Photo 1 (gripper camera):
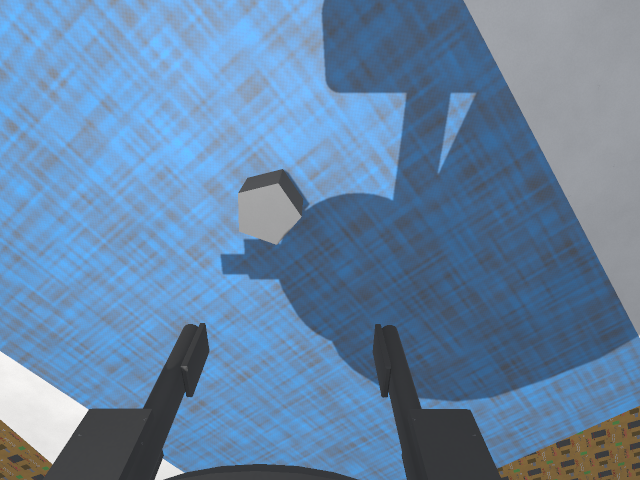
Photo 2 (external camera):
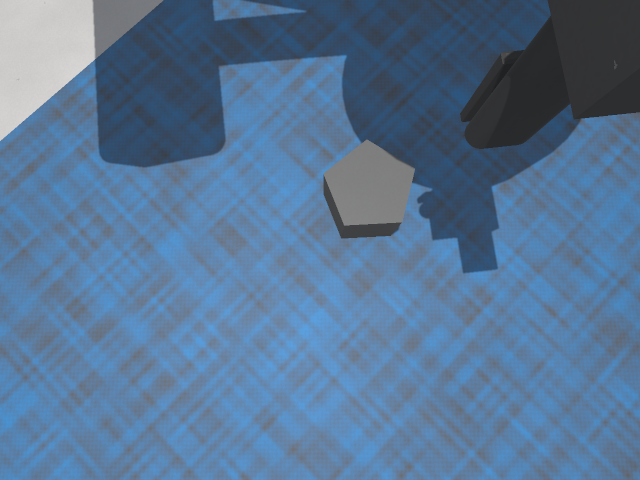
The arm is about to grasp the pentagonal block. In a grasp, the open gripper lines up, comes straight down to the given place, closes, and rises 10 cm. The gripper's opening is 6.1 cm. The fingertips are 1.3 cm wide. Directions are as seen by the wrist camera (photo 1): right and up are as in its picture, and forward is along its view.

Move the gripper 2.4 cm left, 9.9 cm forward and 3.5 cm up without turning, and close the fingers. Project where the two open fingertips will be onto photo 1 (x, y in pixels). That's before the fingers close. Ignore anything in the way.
(218, 240) and (314, 241)

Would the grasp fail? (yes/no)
yes

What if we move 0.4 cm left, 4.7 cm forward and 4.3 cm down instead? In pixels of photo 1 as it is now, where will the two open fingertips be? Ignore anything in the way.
(228, 397) and (351, 398)

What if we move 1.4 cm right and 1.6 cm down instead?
(247, 381) and (412, 381)

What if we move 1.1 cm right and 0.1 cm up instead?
(237, 334) and (402, 335)

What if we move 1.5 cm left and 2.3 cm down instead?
(166, 400) and (332, 400)
